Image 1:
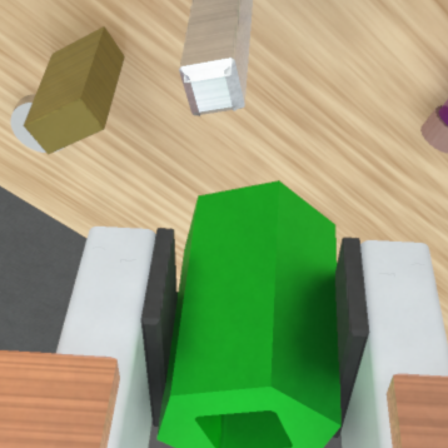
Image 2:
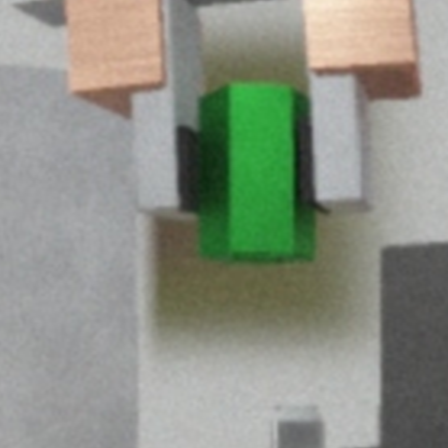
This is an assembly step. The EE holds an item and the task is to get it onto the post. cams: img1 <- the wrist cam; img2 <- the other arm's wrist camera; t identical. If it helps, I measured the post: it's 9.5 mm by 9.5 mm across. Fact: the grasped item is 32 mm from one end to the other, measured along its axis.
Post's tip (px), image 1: (211, 94)
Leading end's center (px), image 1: (257, 236)
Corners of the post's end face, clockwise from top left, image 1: (183, 77), (229, 69), (239, 110), (195, 117)
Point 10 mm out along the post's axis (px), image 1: (207, 130)
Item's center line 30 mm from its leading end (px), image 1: (245, 416)
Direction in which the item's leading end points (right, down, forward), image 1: [0.08, -0.82, 0.57]
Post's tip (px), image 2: (297, 407)
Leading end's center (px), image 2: (257, 259)
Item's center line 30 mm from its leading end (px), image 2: (255, 109)
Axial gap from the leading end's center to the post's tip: 28 mm
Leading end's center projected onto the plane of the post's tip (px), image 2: (257, 404)
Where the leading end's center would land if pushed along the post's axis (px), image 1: (263, 121)
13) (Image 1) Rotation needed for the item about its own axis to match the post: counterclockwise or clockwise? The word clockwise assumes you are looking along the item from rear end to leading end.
Clockwise
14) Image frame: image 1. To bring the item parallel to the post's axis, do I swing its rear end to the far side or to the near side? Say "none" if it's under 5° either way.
none
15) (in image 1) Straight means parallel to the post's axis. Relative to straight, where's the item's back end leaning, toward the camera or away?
It's leaning away from the camera.
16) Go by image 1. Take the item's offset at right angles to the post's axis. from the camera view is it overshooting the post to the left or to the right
to the right
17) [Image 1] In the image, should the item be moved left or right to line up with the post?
Left
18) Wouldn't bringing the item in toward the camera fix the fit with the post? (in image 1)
Yes
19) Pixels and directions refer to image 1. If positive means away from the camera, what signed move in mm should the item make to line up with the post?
-4 mm
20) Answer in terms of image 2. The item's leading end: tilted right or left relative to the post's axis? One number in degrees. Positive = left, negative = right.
1
